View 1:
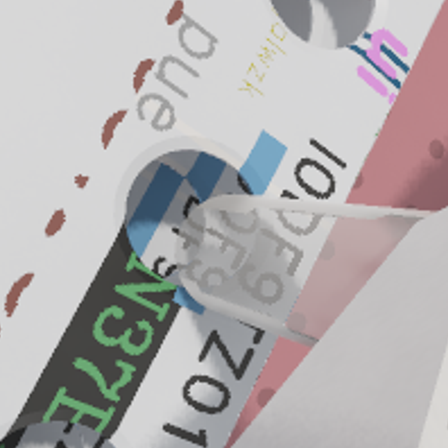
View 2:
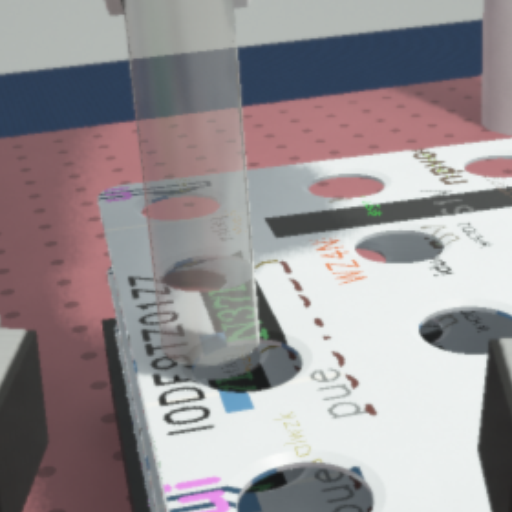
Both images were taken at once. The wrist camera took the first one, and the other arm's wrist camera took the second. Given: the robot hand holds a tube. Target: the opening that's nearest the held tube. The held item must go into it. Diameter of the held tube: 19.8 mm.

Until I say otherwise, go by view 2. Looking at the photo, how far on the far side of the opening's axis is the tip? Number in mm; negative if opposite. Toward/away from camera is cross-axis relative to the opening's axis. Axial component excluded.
1.6
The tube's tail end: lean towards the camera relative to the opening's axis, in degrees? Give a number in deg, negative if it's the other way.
-4
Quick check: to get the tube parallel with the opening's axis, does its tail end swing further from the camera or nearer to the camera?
nearer
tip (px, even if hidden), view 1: x=233, y=254
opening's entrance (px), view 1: x=198, y=219
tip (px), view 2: x=211, y=347
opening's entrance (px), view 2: x=247, y=359
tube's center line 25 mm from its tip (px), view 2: x=200, y=229
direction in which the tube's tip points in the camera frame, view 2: [0.05, 0.93, 0.35]
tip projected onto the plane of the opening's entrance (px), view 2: x=212, y=359
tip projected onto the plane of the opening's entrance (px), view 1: x=226, y=254
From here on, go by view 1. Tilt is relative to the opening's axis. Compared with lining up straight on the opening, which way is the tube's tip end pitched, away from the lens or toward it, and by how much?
Away from the lens, 2°
